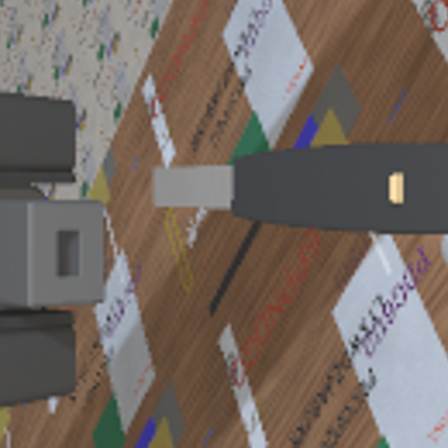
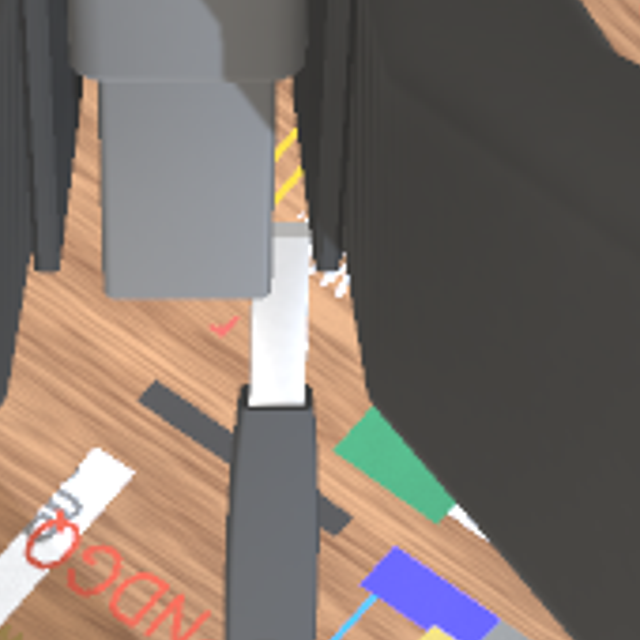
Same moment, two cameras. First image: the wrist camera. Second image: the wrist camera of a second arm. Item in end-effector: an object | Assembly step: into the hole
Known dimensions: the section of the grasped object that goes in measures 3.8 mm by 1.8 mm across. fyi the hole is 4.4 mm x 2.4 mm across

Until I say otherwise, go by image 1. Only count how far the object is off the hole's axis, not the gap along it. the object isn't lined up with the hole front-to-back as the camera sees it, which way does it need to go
forward, toward the camera

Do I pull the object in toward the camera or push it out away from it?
Pull it in toward the camera, 7.9 mm.

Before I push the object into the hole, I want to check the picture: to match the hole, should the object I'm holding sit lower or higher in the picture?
lower
